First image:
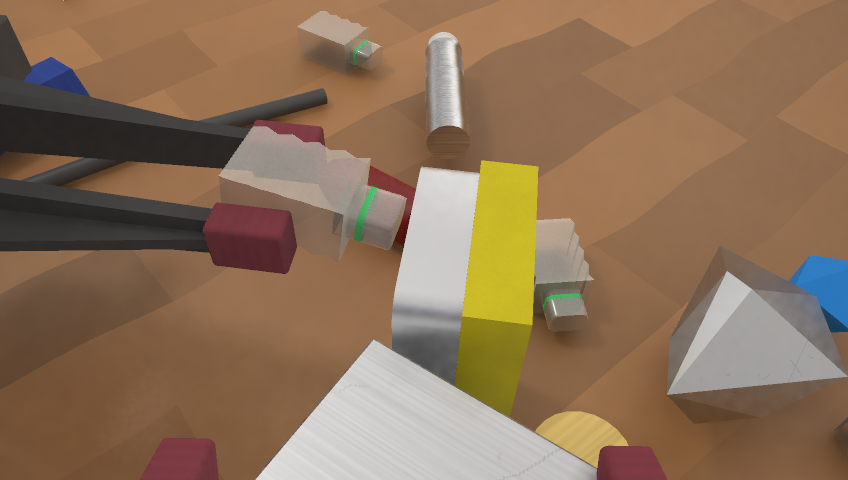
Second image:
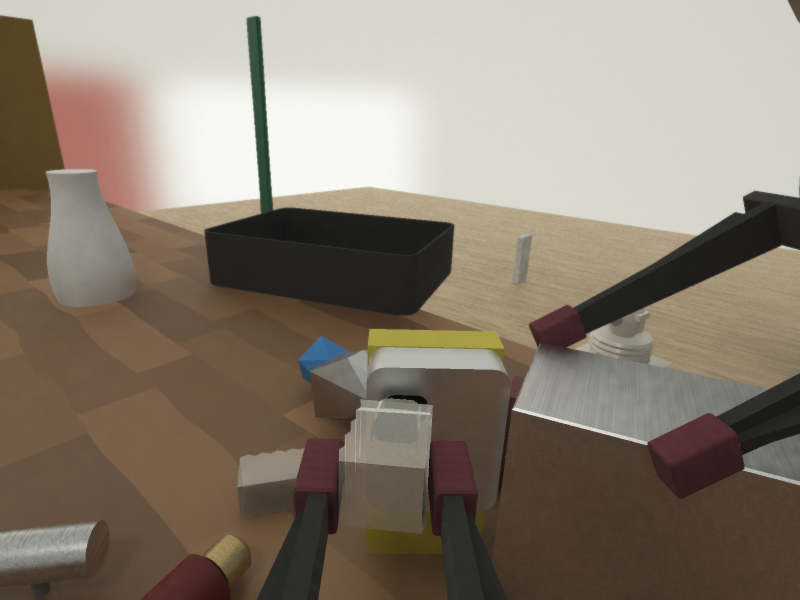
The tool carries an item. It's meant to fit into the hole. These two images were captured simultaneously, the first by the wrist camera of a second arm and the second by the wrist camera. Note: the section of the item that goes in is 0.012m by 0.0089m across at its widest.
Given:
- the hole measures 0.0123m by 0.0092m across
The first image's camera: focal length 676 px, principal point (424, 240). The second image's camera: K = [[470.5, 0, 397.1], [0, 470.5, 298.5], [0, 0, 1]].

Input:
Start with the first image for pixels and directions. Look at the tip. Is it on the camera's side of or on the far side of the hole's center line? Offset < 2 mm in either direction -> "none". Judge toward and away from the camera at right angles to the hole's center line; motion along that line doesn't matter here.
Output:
none

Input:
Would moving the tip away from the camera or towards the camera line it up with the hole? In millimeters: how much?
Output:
0.3 mm towards

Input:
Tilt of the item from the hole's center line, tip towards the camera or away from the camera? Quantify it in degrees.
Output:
1° away

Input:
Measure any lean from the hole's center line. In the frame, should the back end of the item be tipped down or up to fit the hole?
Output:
down
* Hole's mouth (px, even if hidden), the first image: (414, 236)
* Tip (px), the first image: (398, 223)
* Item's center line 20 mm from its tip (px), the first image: (312, 197)
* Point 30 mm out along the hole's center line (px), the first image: (281, 220)
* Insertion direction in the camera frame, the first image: [0.99, 0.12, -0.08]
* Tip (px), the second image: (399, 413)
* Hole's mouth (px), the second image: (405, 409)
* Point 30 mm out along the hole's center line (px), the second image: (408, 484)
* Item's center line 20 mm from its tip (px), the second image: (390, 451)
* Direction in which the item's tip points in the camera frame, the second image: [0.11, -0.21, 0.97]
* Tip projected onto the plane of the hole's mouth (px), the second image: (399, 405)
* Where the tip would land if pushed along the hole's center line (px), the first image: (416, 225)
